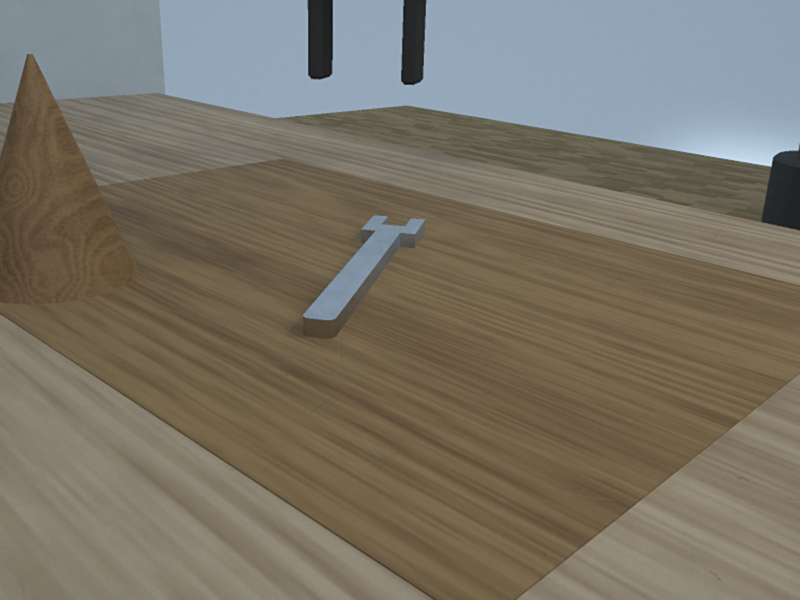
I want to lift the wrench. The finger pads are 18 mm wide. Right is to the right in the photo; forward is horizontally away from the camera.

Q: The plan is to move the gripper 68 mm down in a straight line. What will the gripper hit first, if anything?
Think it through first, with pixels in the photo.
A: Path of the gripper's tip: (365, 80) to (363, 208)
Height above the table: 99 mm to 31 mm
Nothing is in the way.
Answer: Nothing
